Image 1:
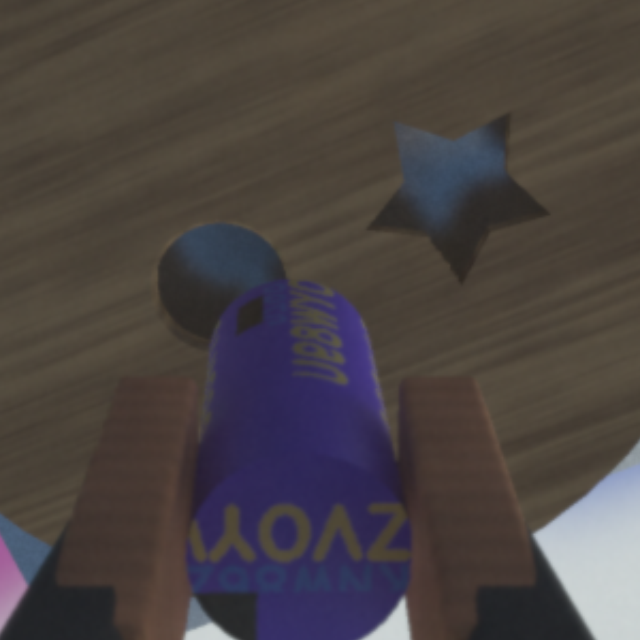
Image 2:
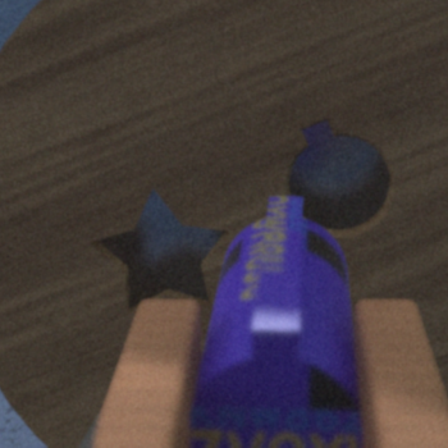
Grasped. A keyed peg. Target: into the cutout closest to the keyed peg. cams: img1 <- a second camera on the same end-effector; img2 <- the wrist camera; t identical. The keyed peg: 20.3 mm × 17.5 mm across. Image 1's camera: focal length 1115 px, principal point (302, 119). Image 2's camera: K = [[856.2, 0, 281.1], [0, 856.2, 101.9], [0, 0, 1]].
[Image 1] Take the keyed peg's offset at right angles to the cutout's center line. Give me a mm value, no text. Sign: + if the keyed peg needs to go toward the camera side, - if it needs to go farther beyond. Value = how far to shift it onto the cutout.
-4.4
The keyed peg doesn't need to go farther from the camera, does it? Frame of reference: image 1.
Yes, it does.
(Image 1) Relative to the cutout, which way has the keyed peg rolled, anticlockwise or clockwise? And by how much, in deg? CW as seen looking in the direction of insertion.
24° clockwise
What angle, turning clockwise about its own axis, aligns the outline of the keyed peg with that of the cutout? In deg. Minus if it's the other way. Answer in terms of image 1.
-24
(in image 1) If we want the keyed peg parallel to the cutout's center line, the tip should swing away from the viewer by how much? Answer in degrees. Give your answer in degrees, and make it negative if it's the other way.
-1
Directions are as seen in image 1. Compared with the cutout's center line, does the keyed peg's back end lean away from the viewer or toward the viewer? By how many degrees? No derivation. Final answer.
1° toward
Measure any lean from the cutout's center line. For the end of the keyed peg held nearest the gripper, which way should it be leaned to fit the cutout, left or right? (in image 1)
left
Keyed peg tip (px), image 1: (290, 355)
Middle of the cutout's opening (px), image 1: (221, 287)
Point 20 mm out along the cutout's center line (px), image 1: (208, 351)
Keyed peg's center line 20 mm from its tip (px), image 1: (295, 447)
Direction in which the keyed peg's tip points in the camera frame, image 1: [-0.03, -0.21, 0.98]
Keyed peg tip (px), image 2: (285, 273)
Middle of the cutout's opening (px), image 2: (340, 186)
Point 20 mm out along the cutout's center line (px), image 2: (349, 229)
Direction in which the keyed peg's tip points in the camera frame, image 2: [0.03, -0.24, 0.97]
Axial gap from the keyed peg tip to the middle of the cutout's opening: 28.1 mm
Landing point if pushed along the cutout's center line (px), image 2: (284, 205)
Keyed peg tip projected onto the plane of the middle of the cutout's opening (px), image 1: (292, 263)
